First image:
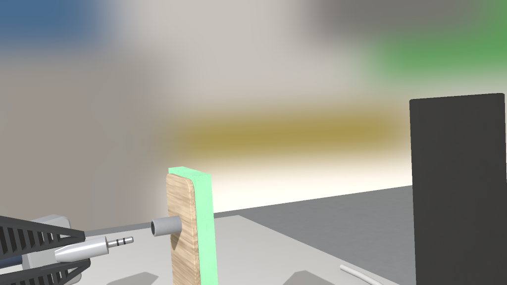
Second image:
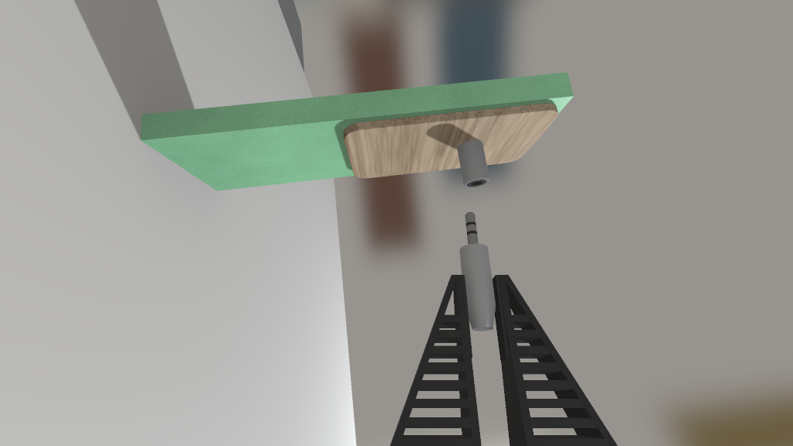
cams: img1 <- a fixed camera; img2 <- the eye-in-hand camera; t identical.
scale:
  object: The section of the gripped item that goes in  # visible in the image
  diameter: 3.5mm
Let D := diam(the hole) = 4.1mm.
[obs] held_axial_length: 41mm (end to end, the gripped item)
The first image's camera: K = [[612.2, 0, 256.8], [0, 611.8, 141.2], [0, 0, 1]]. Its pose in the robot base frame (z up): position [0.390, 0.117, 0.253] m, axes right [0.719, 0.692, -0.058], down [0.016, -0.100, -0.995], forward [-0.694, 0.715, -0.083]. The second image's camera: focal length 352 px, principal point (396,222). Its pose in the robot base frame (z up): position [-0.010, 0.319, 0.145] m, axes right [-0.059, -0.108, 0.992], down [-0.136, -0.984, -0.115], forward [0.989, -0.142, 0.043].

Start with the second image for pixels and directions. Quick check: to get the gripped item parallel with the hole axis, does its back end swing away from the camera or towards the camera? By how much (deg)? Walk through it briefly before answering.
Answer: If it were straight, the gripped item would be seen about 77° from end-on
It's seen about 61° from end-on
Its back end leans 77 - 61 = 16° towards the camera, so its tip points away from the camera
Answer: Away, 16 degrees
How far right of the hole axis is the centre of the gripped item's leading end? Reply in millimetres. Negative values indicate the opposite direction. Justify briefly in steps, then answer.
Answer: Tip at (469,213), hole at (476,183)
Gap along the axis ≈ 11.1 mm
Pushed straight in, it lands at (464,184)
Its miss has a component of 12.1 px left
Scale that way ≈ 2.79 px/mm
Offset = 12.1 / 2.79 = 4.3 mm
Answer: -4.3
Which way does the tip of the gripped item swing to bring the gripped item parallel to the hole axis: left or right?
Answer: Left
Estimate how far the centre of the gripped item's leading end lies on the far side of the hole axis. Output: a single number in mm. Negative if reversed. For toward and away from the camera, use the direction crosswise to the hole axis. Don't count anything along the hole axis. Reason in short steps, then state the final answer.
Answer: The second image: tip at (469,213), hole at (476,183)
The first image: tip at (133,239), hole at (152,227)
Let g be the gap along the axis, d the offset away from the second image's camera, and s the offset to the right in the second image
s ≈ -4.3 mm
In the second image it looks 10.2 mm out along the axis: 0.95 g + 0.3 d + 0.01 s = 10.2
In the first image it looks 11.1 mm out along the axis: 0.97 g - 0.24 d + 0.01 s = 11.1
Solving: g = 11.2 mm, d = -1.3 mm
Answer: -1.3
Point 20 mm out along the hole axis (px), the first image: (116,233)
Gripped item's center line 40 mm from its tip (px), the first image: (57,255)
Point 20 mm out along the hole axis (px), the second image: (486,236)
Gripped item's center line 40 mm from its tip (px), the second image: (482,327)
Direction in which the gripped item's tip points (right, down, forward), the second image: [0.00, -0.88, 0.47]
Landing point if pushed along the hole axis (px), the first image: (153,236)
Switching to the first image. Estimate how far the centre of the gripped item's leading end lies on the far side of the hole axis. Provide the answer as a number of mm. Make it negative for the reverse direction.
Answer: 1.1
